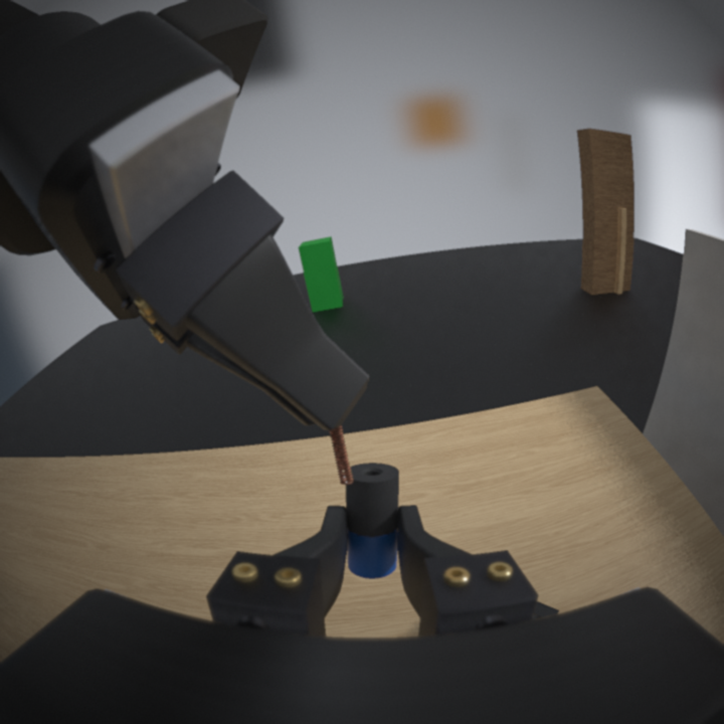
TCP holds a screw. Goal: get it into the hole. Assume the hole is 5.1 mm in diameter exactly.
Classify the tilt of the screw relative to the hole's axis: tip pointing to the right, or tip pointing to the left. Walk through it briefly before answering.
Tip at (346, 482)
10 mm back along its center line: (339, 449)
If it were straight, that would be at (346, 449)
The difference has a component of 6.4 px to the left
At about 3.59 px/mm, that's 6.4 / 3.59 = 1.8 mm
Its tail end leans asin(1.8 / 10) = 10° that way, so its tip points to the right
So: Right
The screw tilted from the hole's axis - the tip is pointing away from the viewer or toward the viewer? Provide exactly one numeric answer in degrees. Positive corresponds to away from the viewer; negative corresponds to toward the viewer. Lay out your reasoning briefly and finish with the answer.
Tip at (346, 482)
10 mm back along its center line: (339, 449)
If it were straight, that would be at (346, 449)
The difference has a component of 0.7 px away from the viewer
At about 1.08 px/mm, that's 0.7 / 1.08 = 0.6 mm
Its tail end leans asin(0.6 / 10) = 3° that way, so its tip points toward the viewer
So: -3
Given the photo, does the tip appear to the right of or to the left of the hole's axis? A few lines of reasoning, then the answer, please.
Tip at (346, 482), hole at (372, 471)
Gap along the axis ≈ 0.4 mm
Pushed straight in, it lands at (346, 484)
Its miss has a component of 25.4 px to the left
Scale that way ≈ 3.36 px/mm
Offset = 25.4 / 3.36 = 7.6 mm
So: Left
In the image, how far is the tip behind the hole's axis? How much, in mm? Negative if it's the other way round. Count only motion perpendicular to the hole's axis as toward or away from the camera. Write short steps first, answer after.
Tip at (346, 482), hole at (372, 471)
Gap along the axis ≈ 0.4 mm
Pushed straight in, it lands at (346, 484)
Its miss has a component of 12.0 px toward the viewer
Scale that way ≈ 1.24 px/mm
Offset = 12.0 / 1.24 = 9.7 mm
So: -9.7
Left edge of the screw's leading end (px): (340, 483)
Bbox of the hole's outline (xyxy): [364, 468, 380, 474]
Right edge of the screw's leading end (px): (353, 481)
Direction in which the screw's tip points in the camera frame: [0.19, 0.98, -0.01]
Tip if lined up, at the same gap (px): (372, 470)
